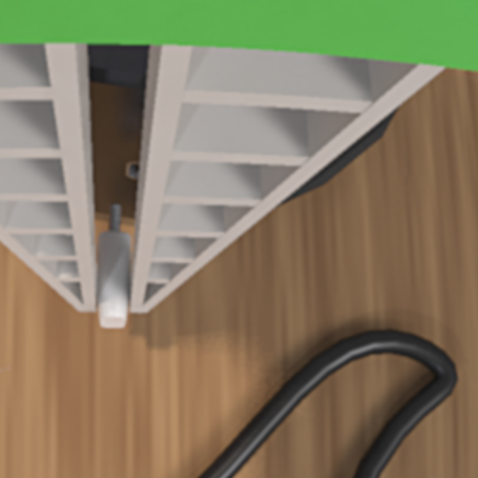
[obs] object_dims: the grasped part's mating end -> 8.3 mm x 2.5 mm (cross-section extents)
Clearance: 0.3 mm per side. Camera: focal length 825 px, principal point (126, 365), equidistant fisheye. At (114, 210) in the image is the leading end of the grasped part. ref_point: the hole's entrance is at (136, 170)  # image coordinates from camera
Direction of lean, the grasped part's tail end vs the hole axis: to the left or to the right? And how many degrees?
8.3 deg right
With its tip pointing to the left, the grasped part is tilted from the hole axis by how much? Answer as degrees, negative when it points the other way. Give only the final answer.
8.3
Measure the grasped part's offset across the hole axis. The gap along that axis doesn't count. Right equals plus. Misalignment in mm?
-3 mm
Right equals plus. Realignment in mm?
3 mm
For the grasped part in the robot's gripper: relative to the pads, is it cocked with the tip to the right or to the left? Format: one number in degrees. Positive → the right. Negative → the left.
0.0
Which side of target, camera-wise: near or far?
Far.
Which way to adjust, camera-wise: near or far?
Near.
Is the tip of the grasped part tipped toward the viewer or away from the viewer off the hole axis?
away
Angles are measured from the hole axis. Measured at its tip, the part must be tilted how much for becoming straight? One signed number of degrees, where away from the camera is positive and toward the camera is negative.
-4.4°
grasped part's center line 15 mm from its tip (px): (113, 278)
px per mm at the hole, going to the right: 4.7
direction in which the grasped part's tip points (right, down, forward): [0.02, -0.99, 0.17]
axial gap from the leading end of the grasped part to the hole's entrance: 0.009 m
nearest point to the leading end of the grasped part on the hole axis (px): (129, 210)
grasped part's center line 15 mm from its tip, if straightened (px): (102, 278)
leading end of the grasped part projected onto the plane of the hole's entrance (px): (121, 171)
